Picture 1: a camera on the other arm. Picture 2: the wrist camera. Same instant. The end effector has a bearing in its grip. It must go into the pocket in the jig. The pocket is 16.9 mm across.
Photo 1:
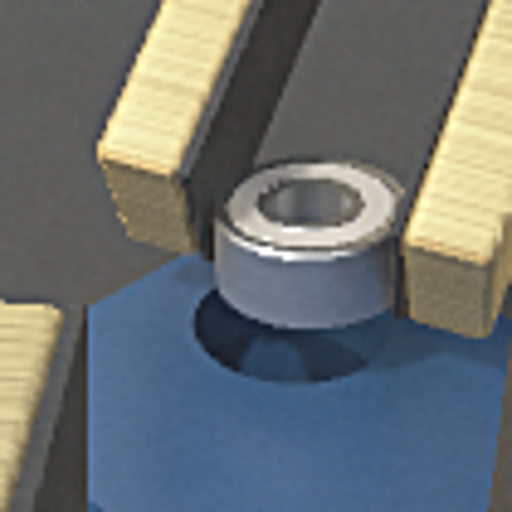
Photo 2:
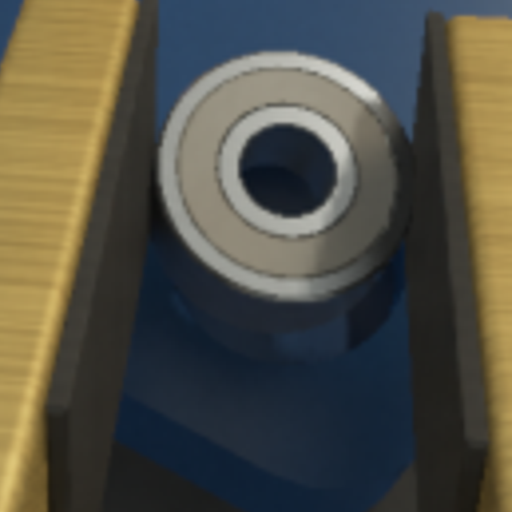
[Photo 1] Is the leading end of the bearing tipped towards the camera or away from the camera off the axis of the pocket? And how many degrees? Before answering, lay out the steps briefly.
Leading end at (312, 273)
10 mm back along its center line: (310, 171)
If it were straight, that would be at (318, 173)
The difference has a component of 1.4 px away from the camera
At about 6.39 px/mm, that's 1.4 / 6.39 = 0.2 mm
Its top leans asin(0.2 / 10) = 1° that way, so its leading end points towards the camera
=> 1° towards
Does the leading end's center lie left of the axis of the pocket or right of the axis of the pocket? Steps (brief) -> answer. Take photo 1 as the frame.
Leading end at (312, 273), pocket at (290, 324)
Gap along the axis ≈ 5.8 mm
Pushed straight in, it lands at (308, 328)
Its miss has a component of 18.2 px right
Scale that way ≈ 11.63 px/mm
Offset = 18.2 / 11.63 = 1.6 mm
=> Right
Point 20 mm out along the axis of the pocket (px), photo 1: (301, 124)
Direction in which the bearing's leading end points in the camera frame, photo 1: [0.05, 0.84, 0.55]
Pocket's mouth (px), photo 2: (287, 241)
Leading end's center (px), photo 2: (270, 209)
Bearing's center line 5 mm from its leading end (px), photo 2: (282, 181)
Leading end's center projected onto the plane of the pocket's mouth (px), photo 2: (263, 238)
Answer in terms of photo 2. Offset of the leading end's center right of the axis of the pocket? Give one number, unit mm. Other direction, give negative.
-1.6
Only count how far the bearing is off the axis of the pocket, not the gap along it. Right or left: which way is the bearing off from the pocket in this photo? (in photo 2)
It's off to the left.
